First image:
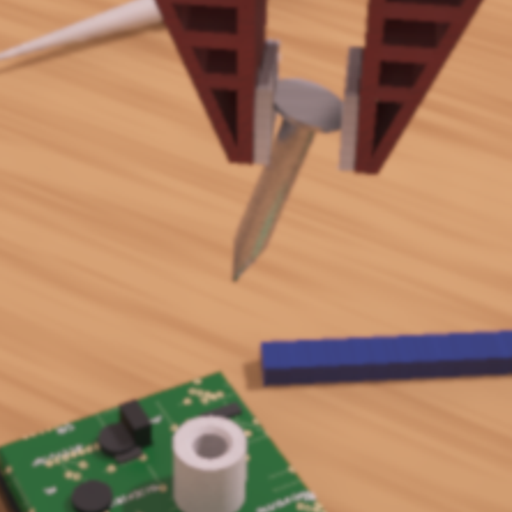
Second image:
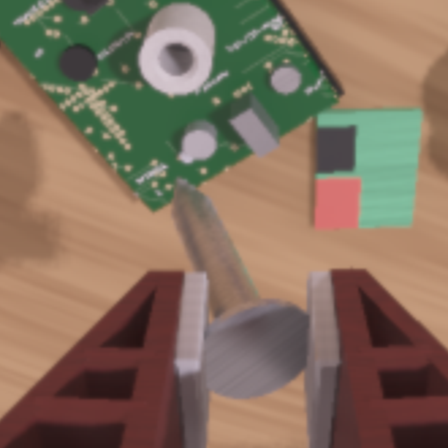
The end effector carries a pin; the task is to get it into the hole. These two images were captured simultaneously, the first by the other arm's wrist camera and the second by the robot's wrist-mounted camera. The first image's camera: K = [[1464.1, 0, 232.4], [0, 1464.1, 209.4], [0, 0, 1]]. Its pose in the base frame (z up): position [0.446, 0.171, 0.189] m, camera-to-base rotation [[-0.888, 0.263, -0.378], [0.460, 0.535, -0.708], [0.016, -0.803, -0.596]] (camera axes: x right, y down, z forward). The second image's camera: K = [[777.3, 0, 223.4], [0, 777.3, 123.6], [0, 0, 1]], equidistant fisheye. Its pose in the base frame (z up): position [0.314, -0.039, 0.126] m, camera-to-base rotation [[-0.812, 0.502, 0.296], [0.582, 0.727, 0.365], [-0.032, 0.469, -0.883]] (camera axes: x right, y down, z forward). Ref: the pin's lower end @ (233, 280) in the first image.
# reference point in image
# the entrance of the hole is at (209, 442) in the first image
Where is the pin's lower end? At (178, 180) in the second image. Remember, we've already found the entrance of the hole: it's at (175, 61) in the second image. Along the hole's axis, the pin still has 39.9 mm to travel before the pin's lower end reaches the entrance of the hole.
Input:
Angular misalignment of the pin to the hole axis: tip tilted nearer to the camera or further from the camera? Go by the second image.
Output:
Further
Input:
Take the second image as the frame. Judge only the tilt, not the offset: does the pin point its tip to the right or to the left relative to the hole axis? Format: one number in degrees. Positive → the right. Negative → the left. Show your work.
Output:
Tip at (178, 180)
30 mm back along its center line: (237, 310)
If it were straight, that would be at (156, 325)
The difference has a component of 77.2 px to the right
At about 9.14 px/mm, that's 77.2 / 9.14 = 8.4 mm
Its rear end leans asin(8.4 / 30) = 16° that way, so its tip points to the left
=> -16
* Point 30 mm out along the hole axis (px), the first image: (211, 319)
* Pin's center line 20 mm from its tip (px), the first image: (272, 189)
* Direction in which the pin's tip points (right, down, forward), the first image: [-0.31, 0.76, 0.57]
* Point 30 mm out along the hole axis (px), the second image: (158, 140)
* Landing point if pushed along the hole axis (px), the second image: (196, 66)
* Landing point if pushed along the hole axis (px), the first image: (230, 448)
